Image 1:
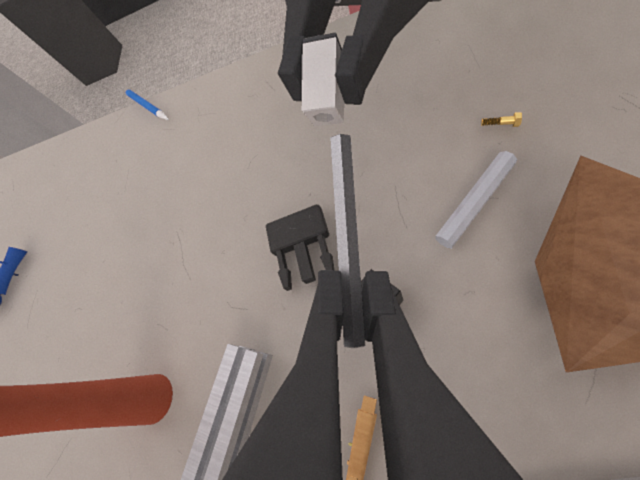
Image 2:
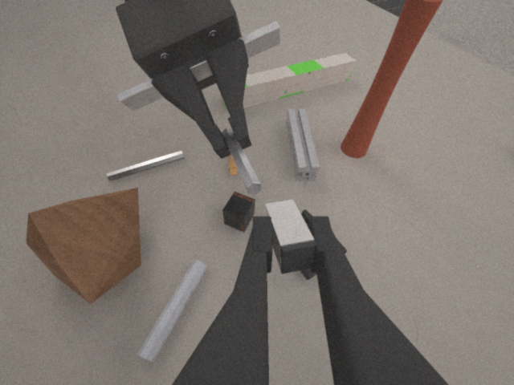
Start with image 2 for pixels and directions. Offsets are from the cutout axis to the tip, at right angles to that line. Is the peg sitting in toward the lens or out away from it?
in
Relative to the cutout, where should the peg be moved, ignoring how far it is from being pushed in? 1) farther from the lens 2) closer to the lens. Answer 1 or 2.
1
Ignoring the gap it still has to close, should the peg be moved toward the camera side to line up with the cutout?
No
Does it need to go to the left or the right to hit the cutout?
right
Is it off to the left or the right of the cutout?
left
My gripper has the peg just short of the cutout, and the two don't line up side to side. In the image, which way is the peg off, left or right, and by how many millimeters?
Left, 6.7 mm
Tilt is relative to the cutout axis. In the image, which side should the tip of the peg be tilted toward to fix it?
Left
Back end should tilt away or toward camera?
away
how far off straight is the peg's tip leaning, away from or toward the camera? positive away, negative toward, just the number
+2°
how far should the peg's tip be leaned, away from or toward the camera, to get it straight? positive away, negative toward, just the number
-2°
